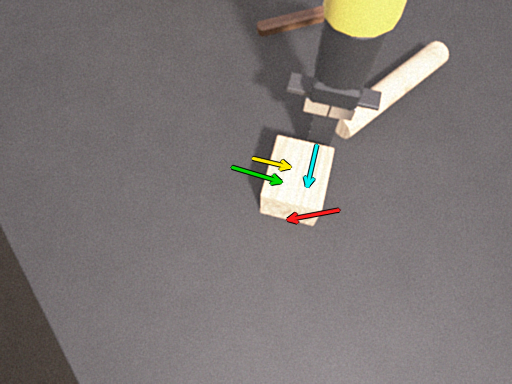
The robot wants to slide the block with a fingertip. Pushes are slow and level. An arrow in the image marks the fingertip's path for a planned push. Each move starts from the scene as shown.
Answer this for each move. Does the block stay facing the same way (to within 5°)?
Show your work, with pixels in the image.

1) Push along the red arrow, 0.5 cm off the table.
Center of mass: [295, 181]
Path: [338, 210] to [288, 219]
Looking along the push, its line passes 3.6 cm left of the center of mass.
Pushing on the left turns it clockwise.
Answer: No.

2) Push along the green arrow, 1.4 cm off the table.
Center of mass: [295, 181]
Path: [232, 167] to [280, 181]
Looking along the push, its line passes 0.1 cm left of the center of mass.
That leaves almost no lever to turn it.
Answer: Yes.
